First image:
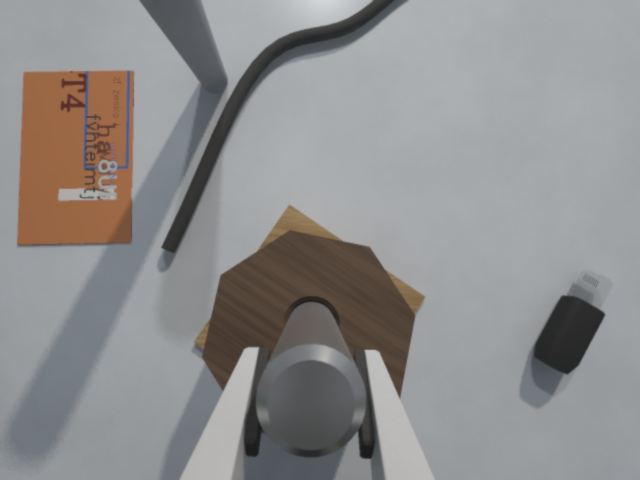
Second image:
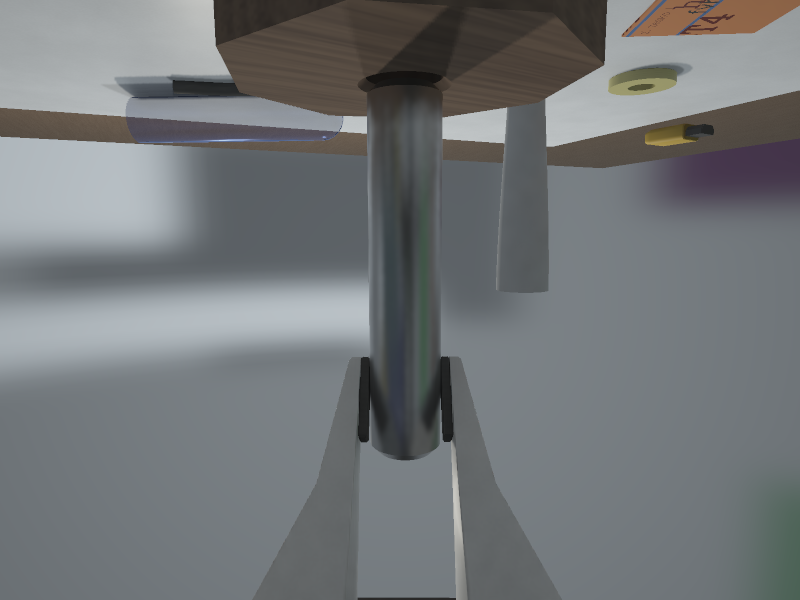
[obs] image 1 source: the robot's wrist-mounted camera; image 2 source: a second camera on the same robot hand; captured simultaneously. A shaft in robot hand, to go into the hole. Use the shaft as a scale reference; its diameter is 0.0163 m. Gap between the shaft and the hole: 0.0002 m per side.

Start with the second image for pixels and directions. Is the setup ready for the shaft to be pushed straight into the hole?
Yes. It's lined up and straight, so push it straight in.
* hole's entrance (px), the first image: [311, 324]
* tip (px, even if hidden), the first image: [311, 324]
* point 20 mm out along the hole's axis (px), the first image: [311, 333]
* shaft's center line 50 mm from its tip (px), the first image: [311, 356]
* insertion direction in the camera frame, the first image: [-0.02, 0.08, 1.00]
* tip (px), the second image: [404, 86]
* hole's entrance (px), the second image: [404, 85]
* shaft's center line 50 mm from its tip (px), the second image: [405, 317]
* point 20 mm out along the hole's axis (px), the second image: [405, 181]
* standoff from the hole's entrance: 0.2 mm
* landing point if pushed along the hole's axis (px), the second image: [404, 85]
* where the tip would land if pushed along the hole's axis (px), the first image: [311, 324]
